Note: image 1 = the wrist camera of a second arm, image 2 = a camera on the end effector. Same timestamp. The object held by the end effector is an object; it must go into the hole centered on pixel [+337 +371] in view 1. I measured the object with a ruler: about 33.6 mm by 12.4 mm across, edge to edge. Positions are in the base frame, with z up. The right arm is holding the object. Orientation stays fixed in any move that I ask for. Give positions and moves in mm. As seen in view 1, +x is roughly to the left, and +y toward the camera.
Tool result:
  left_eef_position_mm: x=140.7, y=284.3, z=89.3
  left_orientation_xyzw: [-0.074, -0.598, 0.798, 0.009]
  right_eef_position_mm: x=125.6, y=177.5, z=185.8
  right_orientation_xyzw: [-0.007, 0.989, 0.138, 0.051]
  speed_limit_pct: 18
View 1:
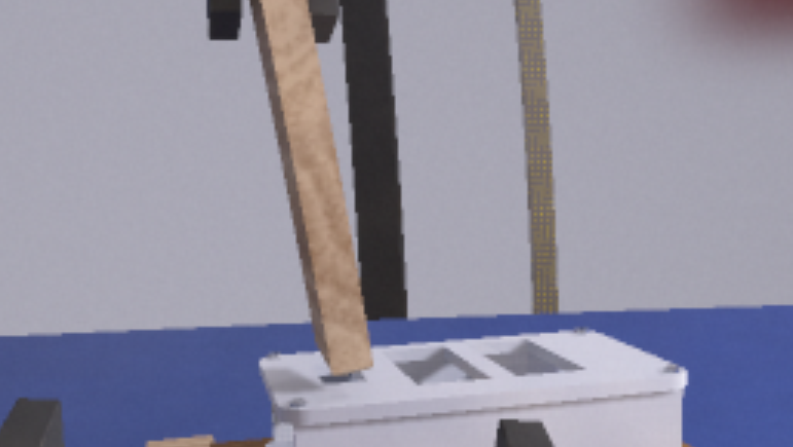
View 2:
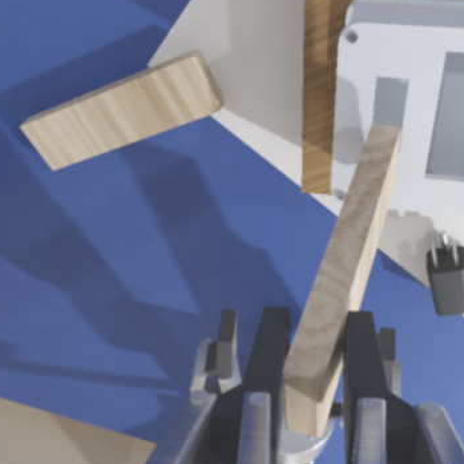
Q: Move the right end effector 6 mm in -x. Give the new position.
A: x=119.6, y=177.5, z=185.8

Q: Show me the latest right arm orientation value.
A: [-0.007, 0.989, 0.138, 0.051]
